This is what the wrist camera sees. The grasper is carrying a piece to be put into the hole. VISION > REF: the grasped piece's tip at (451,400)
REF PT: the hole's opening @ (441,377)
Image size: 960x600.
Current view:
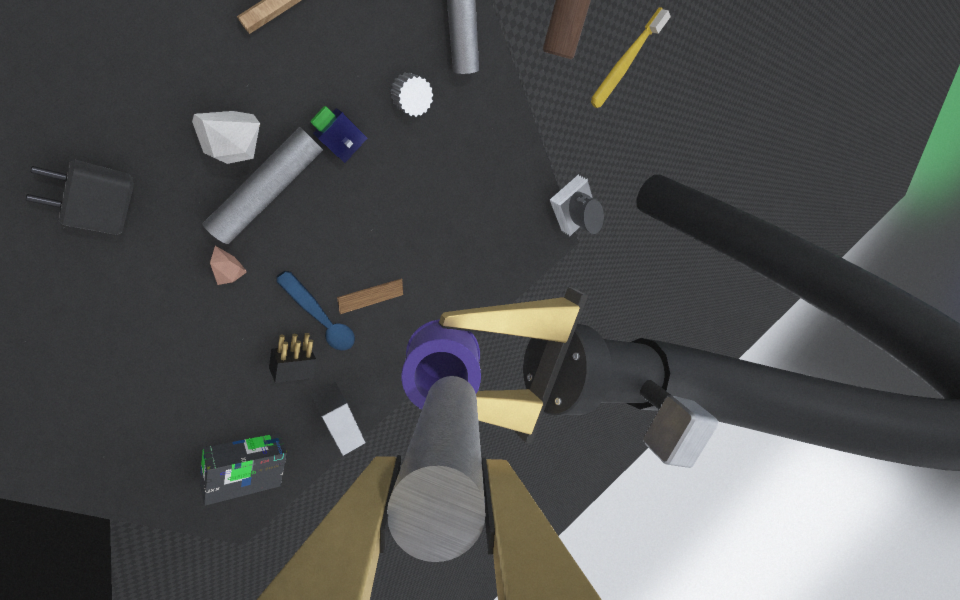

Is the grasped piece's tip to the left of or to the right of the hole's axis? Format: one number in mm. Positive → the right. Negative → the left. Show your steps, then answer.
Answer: Tip at (451,400), hole at (441,377)
Gap along the axis ≈ 29.9 mm
Pushed straight in, it lands at (452,377)
Its miss has a component of 10.8 px to the right
Scale that way ≈ 1.9 px/mm
Offset = 10.8 / 1.9 = 5.7 mm
=> 5.7
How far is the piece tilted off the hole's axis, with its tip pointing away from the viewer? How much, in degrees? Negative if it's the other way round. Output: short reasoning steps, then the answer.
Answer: If it were straight, the piece would be seen about 24° from end-on
It's seen about 14° from end-on
Its tail end leans 24 - 14 = 10° toward the viewer, so its tip points away from the viewer
=> 10
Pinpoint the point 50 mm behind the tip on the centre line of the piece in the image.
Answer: (446,436)
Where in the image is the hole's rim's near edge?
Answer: (442,351)
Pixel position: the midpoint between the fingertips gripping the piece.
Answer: (441,465)
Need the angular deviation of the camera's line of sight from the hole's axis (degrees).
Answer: 21°
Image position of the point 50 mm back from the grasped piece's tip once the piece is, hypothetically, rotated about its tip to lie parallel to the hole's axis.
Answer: (450,457)
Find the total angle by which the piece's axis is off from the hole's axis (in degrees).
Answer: 9°
